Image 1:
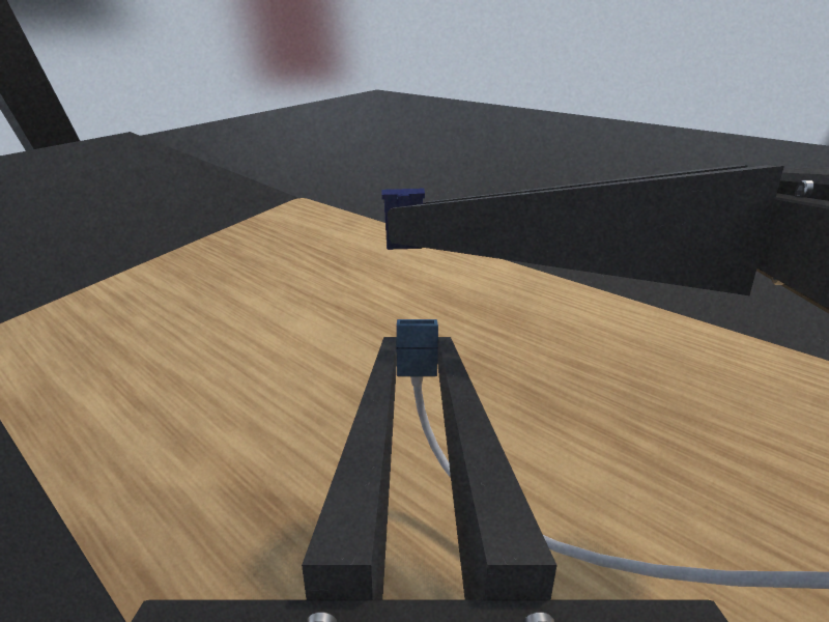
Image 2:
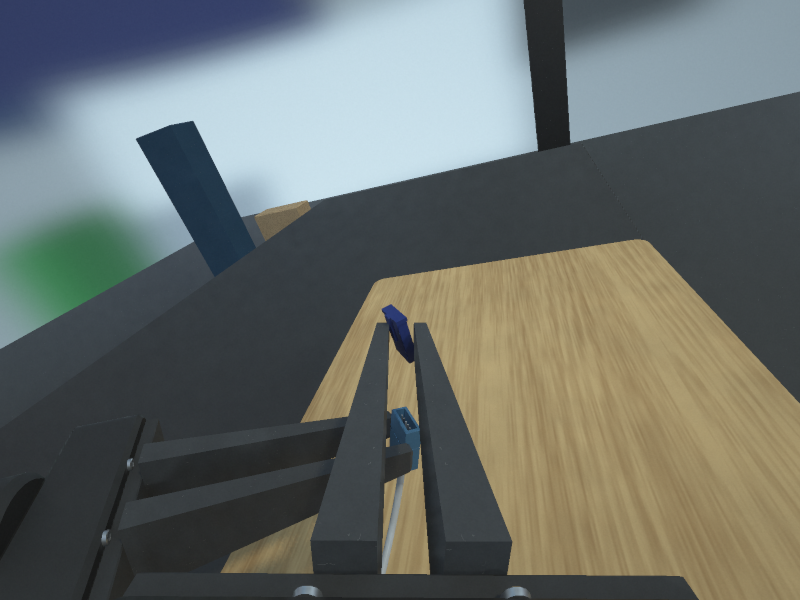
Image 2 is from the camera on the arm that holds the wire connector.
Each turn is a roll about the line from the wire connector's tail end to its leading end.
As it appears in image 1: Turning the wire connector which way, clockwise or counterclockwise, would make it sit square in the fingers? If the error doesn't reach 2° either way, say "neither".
Clockwise

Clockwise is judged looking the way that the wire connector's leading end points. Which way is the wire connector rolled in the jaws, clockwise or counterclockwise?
Counterclockwise

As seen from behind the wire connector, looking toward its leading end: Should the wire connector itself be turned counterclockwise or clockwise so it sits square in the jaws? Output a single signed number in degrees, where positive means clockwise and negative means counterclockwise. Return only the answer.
25.9

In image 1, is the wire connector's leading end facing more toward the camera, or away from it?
Away
